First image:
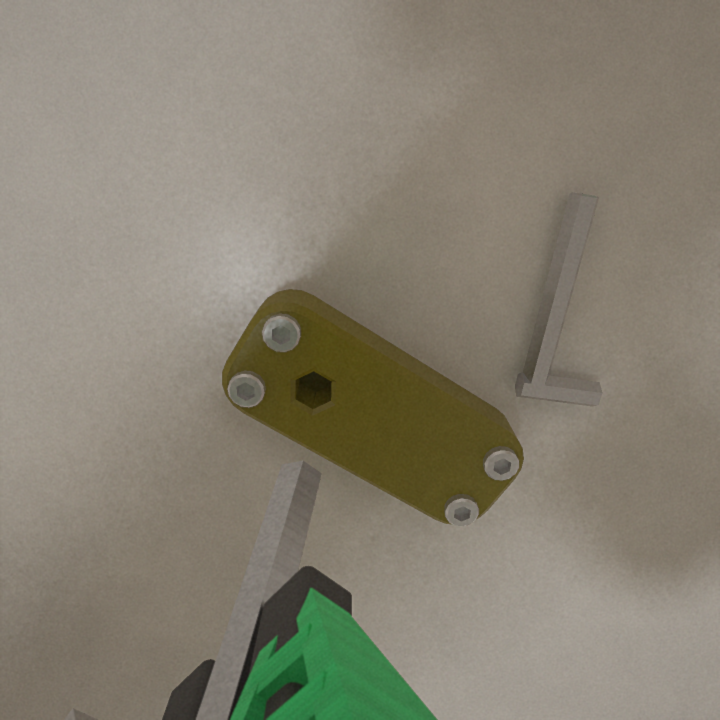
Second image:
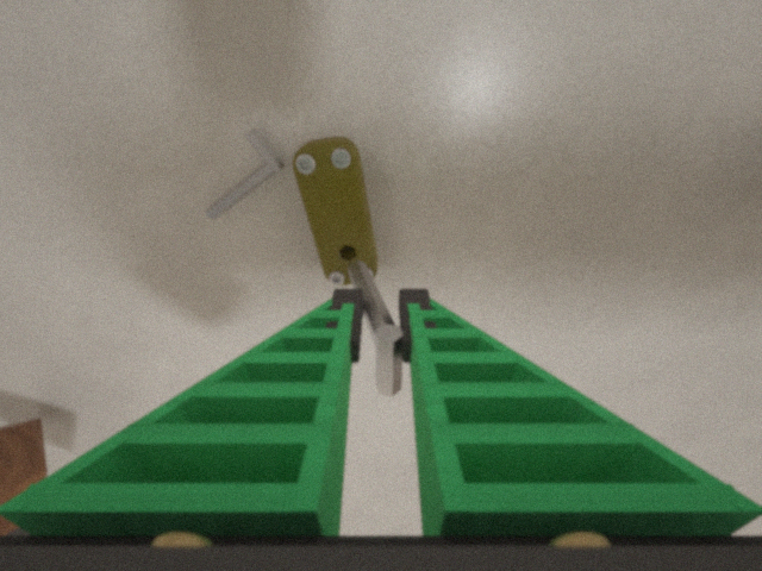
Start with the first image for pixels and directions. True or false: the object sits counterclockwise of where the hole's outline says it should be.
False.

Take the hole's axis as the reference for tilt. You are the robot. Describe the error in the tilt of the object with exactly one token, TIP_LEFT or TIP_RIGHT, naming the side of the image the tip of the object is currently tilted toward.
TIP_RIGHT

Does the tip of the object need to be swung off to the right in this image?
No.

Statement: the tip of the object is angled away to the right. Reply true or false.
true

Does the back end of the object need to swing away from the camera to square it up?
No

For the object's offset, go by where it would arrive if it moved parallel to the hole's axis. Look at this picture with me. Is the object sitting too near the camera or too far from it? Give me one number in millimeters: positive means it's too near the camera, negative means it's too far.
-5.9 mm
